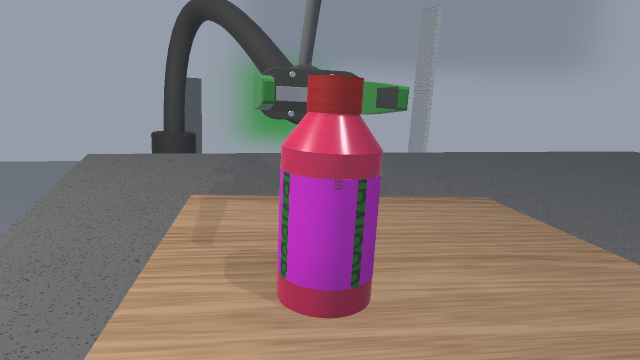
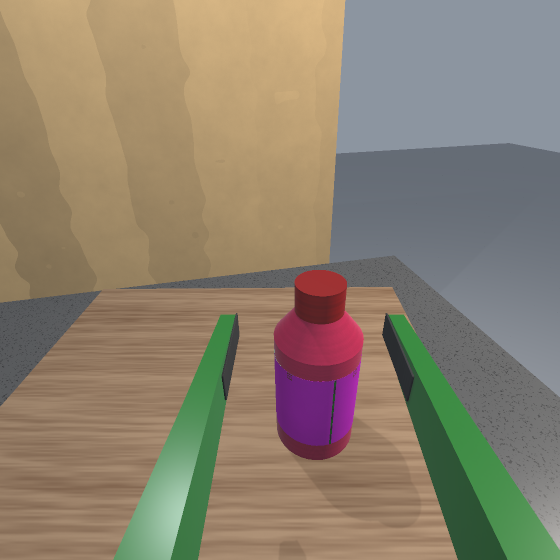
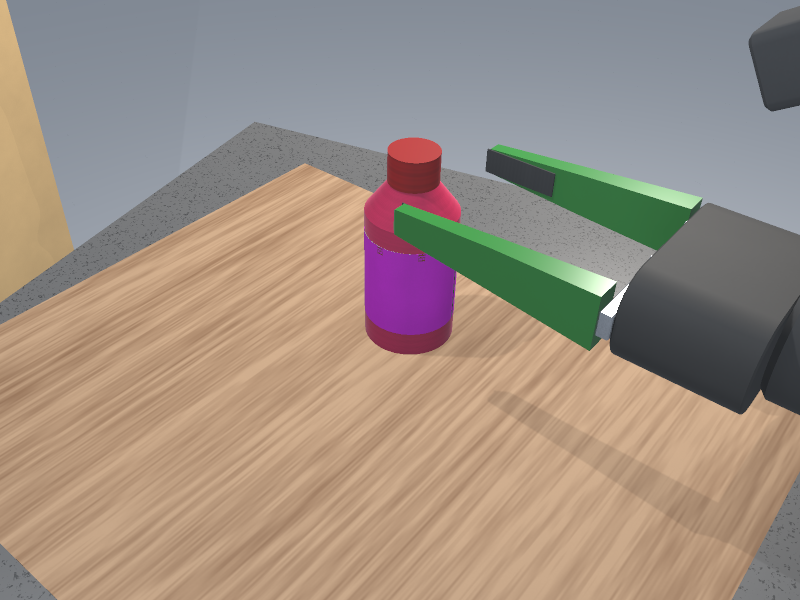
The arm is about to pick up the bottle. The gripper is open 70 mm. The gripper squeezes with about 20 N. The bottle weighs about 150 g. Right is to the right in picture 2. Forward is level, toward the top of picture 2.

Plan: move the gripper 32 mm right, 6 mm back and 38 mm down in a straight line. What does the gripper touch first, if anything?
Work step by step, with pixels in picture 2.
Path of the gripper's tip: [310, 324] to [370, 388]
Height above the table: 109 mm to 70 mm
Nothing is in the way.
Answer: Nothing
